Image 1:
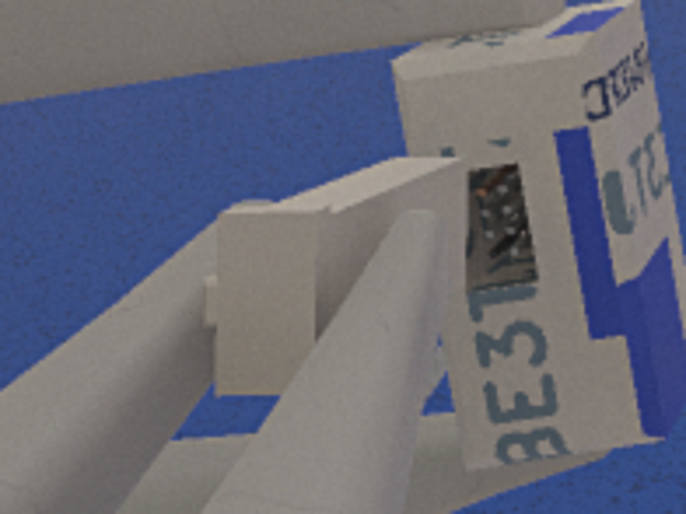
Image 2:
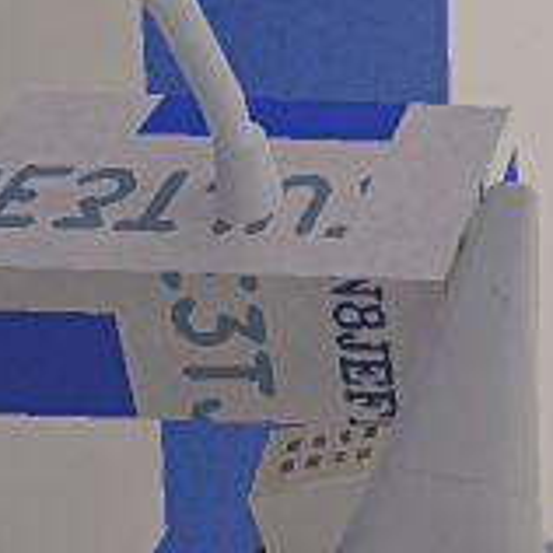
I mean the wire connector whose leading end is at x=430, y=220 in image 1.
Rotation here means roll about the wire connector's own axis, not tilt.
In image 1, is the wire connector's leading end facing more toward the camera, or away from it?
Away
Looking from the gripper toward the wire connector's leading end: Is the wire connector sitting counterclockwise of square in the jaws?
Yes
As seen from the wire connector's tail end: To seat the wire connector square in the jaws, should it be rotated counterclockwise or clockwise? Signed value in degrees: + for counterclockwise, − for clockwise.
-5.5
